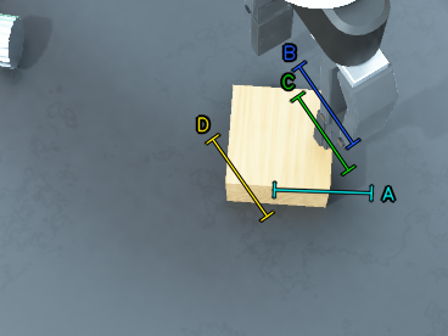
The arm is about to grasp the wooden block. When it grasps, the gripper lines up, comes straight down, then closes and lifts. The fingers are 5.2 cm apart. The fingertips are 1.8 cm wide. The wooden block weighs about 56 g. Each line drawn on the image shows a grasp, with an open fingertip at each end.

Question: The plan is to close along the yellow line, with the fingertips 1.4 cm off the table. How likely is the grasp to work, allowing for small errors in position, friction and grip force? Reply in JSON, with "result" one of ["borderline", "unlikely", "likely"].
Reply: {"result": "unlikely"}
